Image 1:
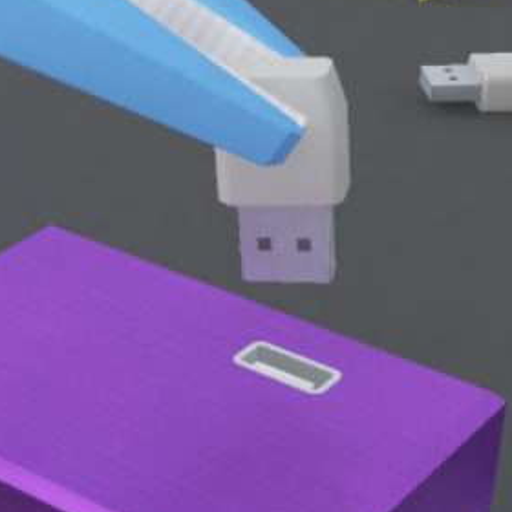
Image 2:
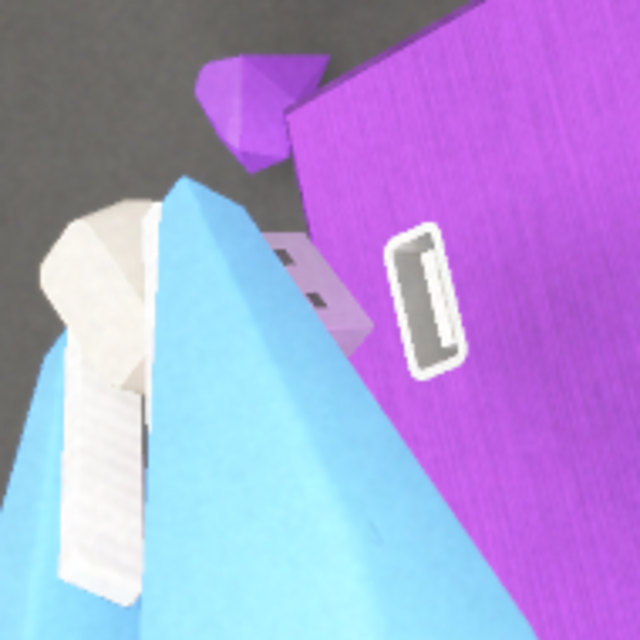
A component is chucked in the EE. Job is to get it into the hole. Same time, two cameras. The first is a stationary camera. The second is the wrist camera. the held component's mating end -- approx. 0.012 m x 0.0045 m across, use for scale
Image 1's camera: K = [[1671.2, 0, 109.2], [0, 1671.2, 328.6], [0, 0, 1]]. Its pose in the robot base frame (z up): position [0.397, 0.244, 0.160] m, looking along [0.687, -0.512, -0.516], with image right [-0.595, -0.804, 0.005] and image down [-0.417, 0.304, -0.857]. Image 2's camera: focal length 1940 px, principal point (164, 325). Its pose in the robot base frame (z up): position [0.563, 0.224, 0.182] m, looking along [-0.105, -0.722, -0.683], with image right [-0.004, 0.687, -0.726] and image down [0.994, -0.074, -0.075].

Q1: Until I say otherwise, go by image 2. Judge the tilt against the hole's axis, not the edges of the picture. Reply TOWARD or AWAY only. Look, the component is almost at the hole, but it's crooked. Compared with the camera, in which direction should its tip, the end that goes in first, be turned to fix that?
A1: TOWARD
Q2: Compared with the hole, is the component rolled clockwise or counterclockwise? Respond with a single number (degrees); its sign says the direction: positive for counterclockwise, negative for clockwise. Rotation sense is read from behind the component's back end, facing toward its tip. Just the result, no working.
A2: 24
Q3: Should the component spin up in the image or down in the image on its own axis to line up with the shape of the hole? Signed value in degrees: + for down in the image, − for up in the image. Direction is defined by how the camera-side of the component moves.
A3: 24
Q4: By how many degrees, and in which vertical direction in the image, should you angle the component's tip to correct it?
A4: 6° down
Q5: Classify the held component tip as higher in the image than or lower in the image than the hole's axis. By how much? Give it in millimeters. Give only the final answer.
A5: Lower, 0.6 mm
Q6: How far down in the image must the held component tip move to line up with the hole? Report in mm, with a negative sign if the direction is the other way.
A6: -0.6
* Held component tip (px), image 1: (289, 275)
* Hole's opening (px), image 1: (287, 367)
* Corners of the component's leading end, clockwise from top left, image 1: (248, 267), (335, 269), (330, 284), (242, 281)
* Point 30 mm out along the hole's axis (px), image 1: (300, 173)
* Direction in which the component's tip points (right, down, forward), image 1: [0.10, 0.88, 0.46]
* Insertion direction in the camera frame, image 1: [0.00, 0.86, 0.52]
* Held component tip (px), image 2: (326, 294)
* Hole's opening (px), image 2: (425, 301)
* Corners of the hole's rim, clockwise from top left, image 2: (391, 249), (431, 230), (460, 354), (418, 372)
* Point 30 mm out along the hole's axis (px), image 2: (204, 271)
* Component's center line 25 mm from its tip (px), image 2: (135, 301)
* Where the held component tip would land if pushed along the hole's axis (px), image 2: (426, 307)
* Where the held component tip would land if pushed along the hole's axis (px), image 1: (283, 365)
